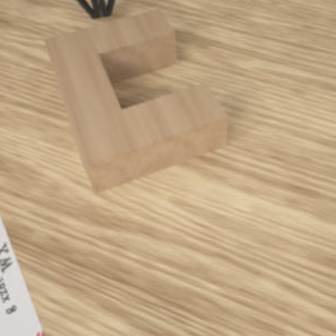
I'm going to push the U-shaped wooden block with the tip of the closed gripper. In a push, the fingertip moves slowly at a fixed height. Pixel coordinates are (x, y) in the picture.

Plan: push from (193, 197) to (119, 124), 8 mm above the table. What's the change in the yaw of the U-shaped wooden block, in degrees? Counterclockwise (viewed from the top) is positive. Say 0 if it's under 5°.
-9
